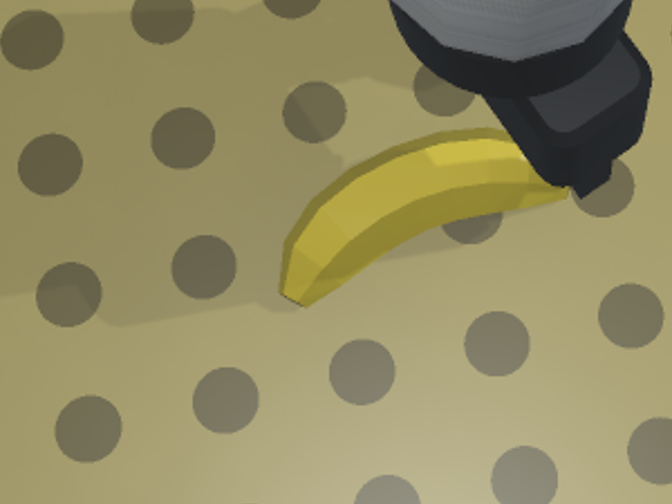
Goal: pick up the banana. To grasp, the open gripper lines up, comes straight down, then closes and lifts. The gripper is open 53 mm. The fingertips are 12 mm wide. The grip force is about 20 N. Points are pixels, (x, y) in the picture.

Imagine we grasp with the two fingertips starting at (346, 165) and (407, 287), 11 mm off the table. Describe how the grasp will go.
It's held firmly, and lifts cleanly.
